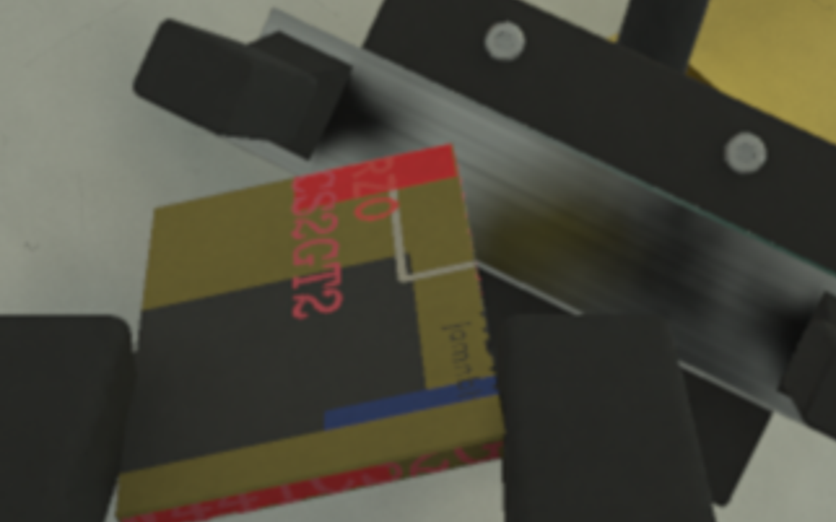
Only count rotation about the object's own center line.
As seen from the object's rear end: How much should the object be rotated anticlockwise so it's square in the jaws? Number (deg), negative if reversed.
-11

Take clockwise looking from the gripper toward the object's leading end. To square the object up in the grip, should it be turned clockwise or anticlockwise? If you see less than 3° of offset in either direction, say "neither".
Clockwise
